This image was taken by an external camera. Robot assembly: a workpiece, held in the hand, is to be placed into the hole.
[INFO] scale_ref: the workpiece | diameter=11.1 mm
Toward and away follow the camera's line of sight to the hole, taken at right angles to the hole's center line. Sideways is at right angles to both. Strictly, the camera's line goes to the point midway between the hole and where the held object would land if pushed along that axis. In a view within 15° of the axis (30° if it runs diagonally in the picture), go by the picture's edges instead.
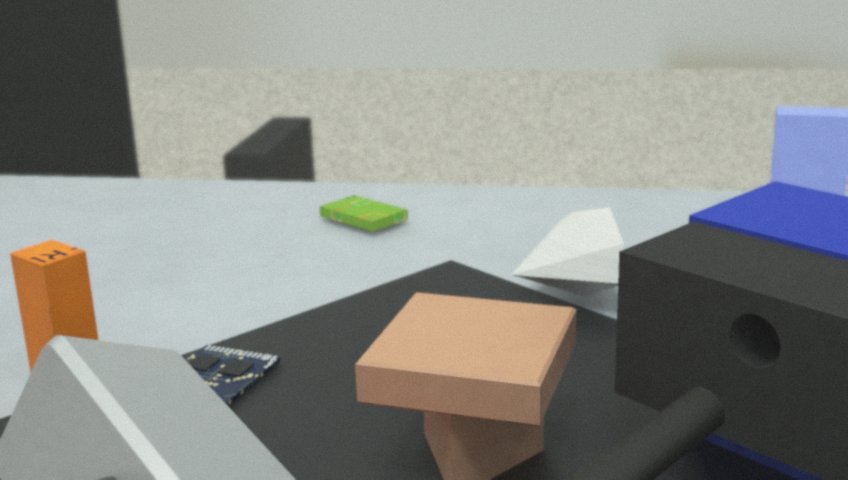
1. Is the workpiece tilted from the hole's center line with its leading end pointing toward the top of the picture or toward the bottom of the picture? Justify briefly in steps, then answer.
Leading end at (705, 407)
30 mm back along its center line: (627, 468)
If it were straight, that would be at (627, 454)
The difference has a component of 12.1 px toward the bottom of the picture
At about 4.65 px/mm, that's 12.1 / 4.65 = 2.6 mm
Its rear end leans asin(2.6 / 30) = 5° that way, so its leading end points toward the top of the picture
Final answer: up
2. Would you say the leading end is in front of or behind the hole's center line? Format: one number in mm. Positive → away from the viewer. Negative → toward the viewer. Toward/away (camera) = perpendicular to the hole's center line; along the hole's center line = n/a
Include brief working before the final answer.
Leading end at (705, 407), hole at (754, 340)
Gap along the axis ≈ 20.9 mm
Pushed straight in, it lands at (752, 379)
Its miss has a component of 22.0 px away from the viewer
Scale that way ≈ 3.19 px/mm
Offset = 22.0 / 3.19 = 6.9 mm
Final answer: 6.9
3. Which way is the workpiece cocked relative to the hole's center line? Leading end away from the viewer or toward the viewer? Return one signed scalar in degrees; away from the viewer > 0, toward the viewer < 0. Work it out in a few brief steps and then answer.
Leading end at (705, 407)
30 mm back along its center line: (627, 468)
If it were straight, that would be at (627, 454)
The difference has a component of 7.7 px away from the viewer
At about 3.09 px/mm, that's 7.7 / 3.09 = 2.5 mm
Its rear end leans asin(2.5 / 30) = 5° that way, so its leading end points toward the viewer
Final answer: -5
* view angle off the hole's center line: 38°
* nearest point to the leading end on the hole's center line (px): (706, 368)
